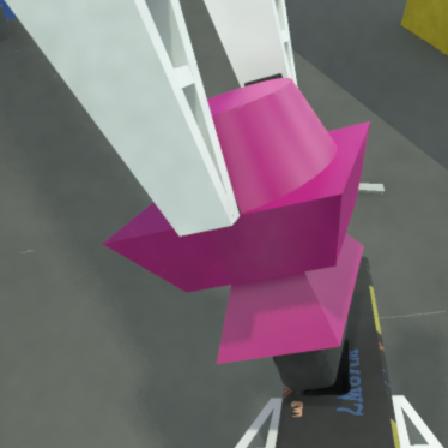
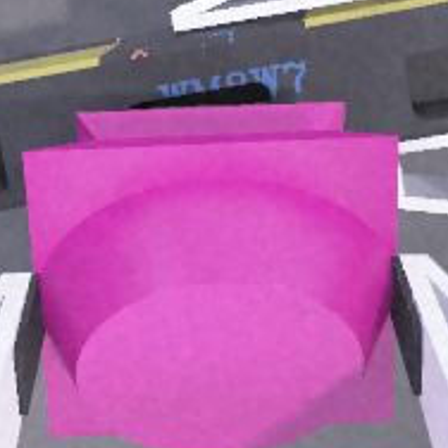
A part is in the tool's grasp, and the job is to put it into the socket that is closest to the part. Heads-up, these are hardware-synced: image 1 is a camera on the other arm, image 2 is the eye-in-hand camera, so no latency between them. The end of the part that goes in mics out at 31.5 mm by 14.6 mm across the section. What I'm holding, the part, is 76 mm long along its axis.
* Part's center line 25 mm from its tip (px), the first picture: [294, 283]
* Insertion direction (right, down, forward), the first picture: [0.00, 0.95, 0.30]
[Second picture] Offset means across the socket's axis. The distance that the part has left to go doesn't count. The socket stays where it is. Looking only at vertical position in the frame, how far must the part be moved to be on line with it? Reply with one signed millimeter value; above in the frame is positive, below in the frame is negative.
+0.7 mm
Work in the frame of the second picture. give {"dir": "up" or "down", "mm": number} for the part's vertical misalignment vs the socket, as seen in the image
{"dir": "down", "mm": 0.7}
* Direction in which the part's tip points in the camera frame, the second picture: [-0.04, -0.30, 0.95]
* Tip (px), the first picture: [320, 355]
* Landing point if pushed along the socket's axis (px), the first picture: [320, 367]
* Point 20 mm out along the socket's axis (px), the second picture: [188, 147]
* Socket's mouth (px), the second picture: [201, 125]
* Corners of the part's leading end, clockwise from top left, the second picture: [143, 108], [276, 102], [277, 158], [146, 163]
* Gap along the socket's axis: 4.0 mm
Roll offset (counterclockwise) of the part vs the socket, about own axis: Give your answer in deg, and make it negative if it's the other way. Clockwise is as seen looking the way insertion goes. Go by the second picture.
-10
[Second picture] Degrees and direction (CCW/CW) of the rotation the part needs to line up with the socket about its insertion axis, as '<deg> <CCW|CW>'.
10 CCW
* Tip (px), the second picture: [211, 133]
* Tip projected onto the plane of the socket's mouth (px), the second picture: [213, 129]
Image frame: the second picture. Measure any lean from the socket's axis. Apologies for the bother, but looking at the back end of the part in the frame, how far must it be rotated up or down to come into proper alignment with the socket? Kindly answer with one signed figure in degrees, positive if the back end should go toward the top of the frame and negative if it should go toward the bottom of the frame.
+14°
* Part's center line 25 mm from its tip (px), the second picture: [213, 192]
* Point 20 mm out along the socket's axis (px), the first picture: [323, 302]
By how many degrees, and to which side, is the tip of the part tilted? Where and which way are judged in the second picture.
8° to the left
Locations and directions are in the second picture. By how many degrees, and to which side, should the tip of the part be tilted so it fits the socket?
8° to the right
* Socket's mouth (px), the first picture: [324, 363]
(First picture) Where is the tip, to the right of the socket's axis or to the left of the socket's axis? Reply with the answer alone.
Left
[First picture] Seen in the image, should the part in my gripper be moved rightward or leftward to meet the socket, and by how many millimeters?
Rightward, 1.2 mm
